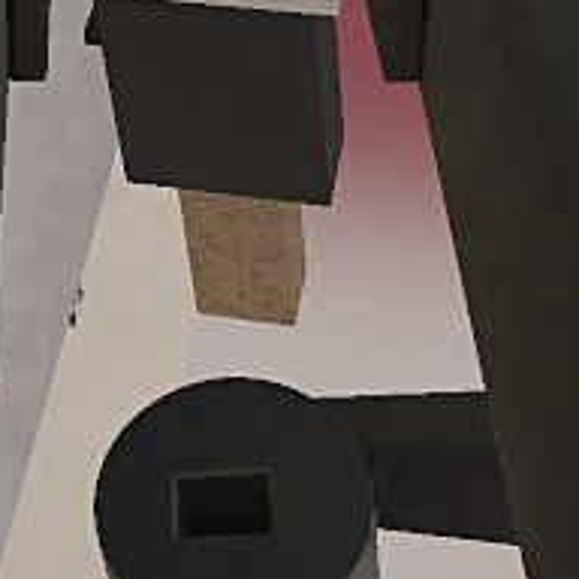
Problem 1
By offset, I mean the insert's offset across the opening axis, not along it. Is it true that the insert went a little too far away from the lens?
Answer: Yes
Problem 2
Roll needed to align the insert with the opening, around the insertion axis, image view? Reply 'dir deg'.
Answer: ccw 14
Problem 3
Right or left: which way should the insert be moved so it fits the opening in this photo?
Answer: left
